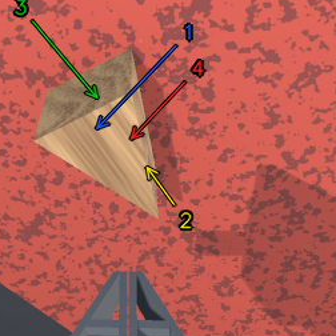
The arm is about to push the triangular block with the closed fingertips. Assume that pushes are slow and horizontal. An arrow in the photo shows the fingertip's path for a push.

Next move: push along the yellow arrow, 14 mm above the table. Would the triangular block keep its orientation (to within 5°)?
Yes.
